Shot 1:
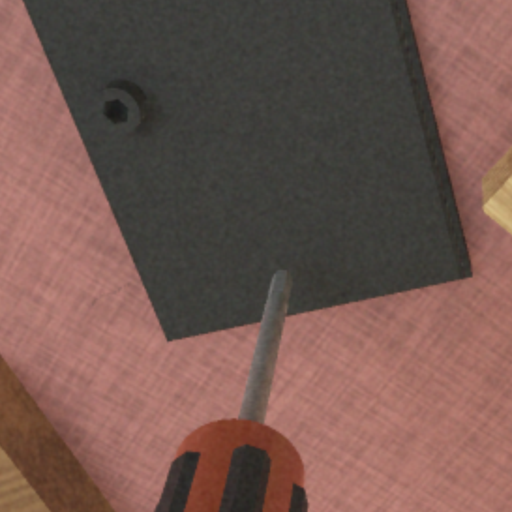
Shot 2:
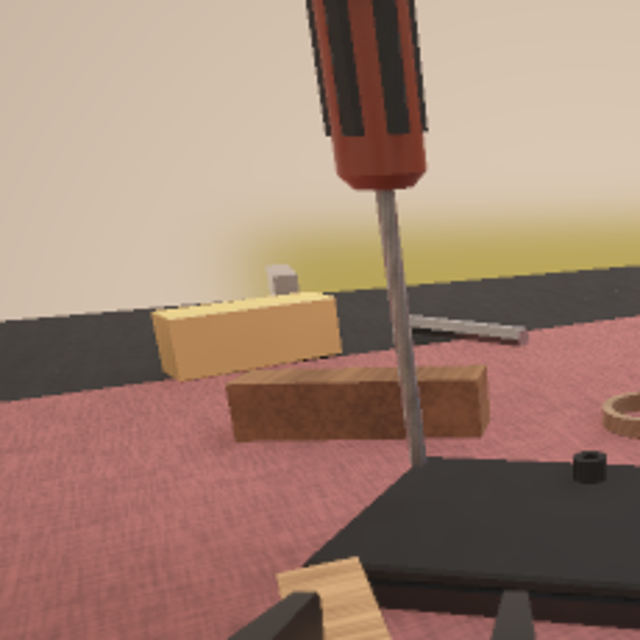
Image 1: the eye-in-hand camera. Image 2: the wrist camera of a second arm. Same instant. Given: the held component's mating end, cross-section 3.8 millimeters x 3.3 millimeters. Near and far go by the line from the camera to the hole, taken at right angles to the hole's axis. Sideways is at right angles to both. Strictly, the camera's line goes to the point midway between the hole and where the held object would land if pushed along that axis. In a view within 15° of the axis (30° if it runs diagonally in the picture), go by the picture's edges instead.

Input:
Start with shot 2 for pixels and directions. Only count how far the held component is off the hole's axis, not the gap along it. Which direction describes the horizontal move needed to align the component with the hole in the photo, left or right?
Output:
Right

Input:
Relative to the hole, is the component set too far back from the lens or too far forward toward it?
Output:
Too far forward toward the lens, 8 mm.

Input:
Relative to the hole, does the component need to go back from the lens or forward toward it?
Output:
Back from the lens, 8 mm.

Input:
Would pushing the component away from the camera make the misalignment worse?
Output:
No

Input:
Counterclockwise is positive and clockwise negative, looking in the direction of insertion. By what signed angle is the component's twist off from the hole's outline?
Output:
-14°

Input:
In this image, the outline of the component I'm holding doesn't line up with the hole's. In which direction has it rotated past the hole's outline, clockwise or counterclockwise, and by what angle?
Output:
Clockwise, 14°.

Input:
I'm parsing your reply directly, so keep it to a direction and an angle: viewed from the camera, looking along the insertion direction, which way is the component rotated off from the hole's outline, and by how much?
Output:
clockwise 14°

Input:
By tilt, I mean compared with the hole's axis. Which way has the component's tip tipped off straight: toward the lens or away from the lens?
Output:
Away from the lens, by 3°.

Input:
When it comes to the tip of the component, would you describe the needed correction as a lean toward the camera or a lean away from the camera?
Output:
Toward

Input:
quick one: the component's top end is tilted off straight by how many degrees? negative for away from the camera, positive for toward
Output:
+3°
